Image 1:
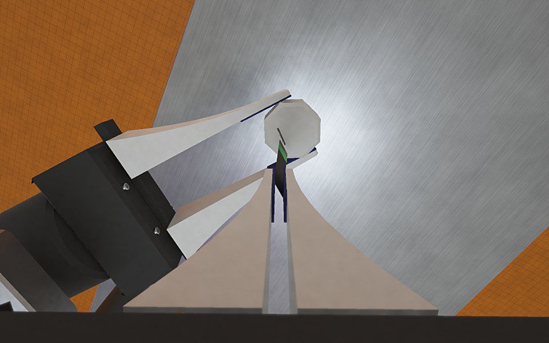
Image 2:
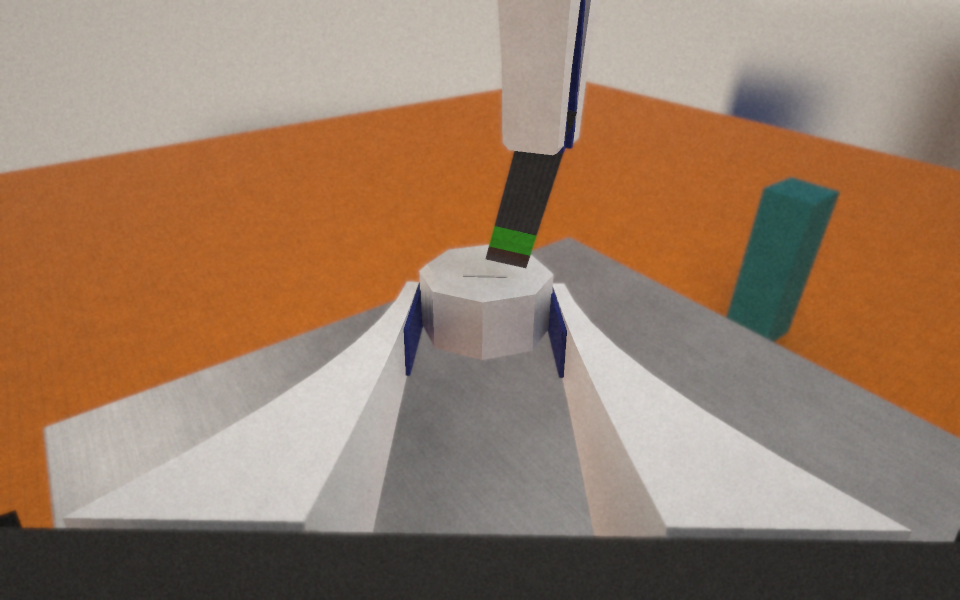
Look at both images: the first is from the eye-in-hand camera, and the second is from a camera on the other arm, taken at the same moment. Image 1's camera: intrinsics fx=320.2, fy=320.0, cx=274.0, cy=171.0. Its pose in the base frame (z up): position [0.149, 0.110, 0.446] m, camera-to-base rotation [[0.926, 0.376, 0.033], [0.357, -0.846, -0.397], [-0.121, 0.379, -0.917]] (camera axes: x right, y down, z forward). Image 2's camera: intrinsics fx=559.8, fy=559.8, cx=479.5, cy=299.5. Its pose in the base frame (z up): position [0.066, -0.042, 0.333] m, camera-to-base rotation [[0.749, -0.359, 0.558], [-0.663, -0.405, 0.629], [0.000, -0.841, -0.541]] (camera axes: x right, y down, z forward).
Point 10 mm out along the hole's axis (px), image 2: (485, 240)
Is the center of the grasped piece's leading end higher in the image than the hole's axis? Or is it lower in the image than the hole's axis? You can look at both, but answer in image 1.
Lower
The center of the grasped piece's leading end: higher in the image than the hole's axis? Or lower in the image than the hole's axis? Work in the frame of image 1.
Lower
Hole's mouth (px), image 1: (281, 136)
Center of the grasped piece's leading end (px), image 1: (283, 147)
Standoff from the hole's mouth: 0.0042 m
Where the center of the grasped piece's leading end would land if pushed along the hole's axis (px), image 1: (283, 145)
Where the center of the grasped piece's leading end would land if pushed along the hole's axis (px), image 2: (505, 278)
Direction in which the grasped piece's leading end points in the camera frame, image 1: [0.09, -0.58, 0.81]
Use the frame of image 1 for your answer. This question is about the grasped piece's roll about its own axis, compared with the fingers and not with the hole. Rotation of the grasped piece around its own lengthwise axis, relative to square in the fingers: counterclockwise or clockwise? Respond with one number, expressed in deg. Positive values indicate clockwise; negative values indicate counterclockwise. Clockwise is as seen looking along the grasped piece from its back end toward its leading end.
-25.0
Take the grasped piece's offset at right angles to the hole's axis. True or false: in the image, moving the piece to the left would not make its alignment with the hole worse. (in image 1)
True
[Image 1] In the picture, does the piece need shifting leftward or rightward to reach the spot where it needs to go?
It needs shifting leftward.
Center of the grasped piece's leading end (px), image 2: (505, 263)
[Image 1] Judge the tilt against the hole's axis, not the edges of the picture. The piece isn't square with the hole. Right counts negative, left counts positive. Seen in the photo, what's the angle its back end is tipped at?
4.0°
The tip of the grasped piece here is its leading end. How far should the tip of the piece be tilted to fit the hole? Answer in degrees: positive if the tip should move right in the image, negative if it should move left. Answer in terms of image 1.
-4.0°
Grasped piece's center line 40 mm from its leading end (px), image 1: (278, 188)
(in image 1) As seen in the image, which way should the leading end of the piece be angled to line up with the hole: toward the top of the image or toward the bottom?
bottom
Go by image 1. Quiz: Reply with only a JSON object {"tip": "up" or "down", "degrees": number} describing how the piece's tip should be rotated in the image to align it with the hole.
{"tip": "down", "degrees": 15.8}
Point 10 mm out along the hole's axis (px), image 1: (281, 140)
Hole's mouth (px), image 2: (484, 276)
